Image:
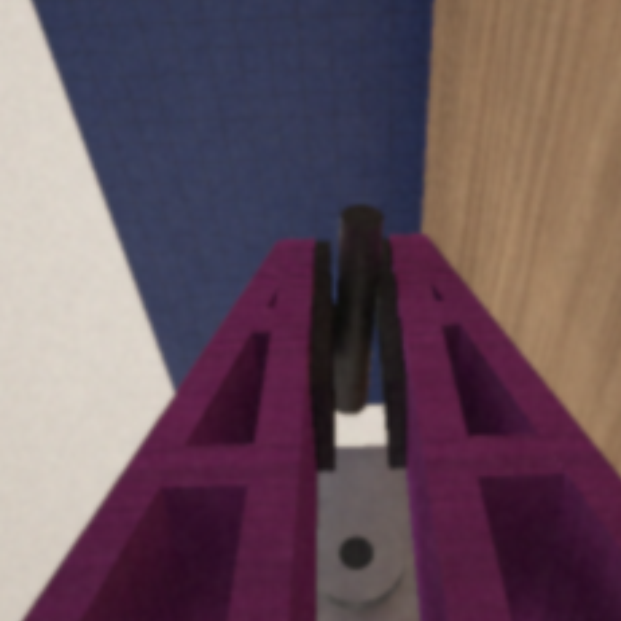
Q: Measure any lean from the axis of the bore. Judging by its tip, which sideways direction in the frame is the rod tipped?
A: Left

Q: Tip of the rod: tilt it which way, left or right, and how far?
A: 5° to the right

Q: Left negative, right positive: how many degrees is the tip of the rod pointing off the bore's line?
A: -5°

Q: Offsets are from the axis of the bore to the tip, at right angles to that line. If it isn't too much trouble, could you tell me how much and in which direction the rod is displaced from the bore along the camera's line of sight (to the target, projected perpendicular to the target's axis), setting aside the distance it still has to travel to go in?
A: 1.2 mm away from the camera

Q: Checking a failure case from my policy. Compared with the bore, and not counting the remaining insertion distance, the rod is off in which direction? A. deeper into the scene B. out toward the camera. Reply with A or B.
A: A
